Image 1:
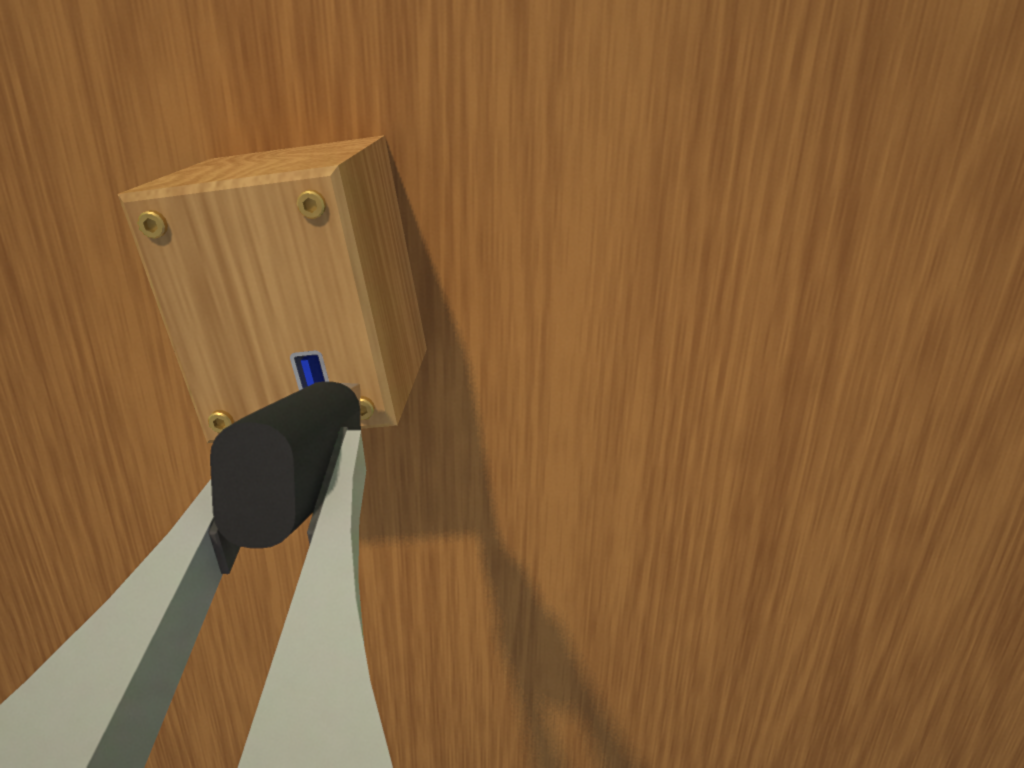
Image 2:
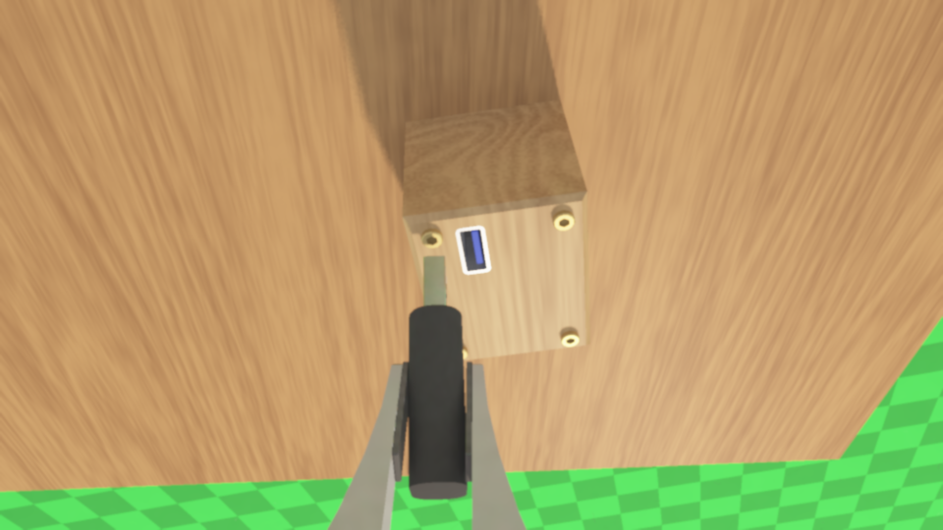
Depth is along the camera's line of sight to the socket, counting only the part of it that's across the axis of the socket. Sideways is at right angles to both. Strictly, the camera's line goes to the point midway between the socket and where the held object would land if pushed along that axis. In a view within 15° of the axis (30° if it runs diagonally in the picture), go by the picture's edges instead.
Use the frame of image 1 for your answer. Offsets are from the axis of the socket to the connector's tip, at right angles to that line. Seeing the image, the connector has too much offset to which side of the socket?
The right
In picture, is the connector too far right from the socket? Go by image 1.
Yes
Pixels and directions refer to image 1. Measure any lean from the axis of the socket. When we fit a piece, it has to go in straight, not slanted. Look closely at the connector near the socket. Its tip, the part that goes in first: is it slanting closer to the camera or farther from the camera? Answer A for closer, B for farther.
B
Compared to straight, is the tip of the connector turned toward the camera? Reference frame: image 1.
No
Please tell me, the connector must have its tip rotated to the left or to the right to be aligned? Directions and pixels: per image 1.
To the left.
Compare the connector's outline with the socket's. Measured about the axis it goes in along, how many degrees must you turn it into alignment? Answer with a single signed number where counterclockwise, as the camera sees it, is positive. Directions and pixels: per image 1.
+7 degrees
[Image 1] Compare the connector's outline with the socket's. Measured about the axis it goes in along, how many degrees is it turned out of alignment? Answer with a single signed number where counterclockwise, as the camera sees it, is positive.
-7 degrees
